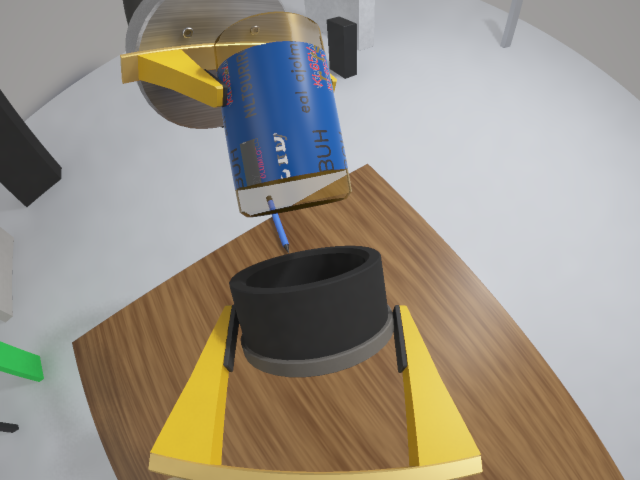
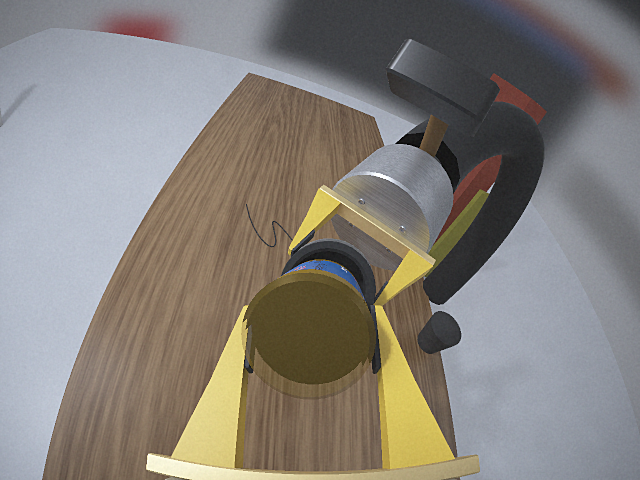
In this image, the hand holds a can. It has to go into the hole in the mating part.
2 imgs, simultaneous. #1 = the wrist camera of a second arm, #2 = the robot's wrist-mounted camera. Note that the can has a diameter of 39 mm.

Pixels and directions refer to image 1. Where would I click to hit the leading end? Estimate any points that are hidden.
(296, 207)
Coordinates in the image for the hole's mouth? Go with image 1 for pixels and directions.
(303, 264)
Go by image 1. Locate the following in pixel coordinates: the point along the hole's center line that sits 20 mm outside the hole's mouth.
(292, 207)
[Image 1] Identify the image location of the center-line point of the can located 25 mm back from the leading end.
(283, 135)
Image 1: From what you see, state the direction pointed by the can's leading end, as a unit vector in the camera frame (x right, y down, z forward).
[0.18, 0.97, 0.17]
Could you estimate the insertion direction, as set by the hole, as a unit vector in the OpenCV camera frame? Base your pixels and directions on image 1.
[0.18, 0.97, 0.16]
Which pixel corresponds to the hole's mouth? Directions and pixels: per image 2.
(327, 289)
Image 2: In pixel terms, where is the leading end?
(320, 299)
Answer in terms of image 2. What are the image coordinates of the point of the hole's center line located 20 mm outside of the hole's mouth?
(325, 296)
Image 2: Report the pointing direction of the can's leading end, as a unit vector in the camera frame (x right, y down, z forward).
[0.06, 0.00, 1.00]
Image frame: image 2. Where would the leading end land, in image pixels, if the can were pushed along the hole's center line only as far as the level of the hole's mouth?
(322, 292)
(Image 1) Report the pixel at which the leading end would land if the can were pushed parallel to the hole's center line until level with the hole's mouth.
(307, 262)
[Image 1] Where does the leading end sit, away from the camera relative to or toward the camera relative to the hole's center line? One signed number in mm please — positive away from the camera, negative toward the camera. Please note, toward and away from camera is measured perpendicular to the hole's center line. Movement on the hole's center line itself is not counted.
2.5
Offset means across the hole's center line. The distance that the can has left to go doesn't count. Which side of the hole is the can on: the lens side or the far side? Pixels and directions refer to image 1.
the far side
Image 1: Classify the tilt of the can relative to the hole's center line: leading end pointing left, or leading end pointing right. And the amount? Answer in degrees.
0 degrees
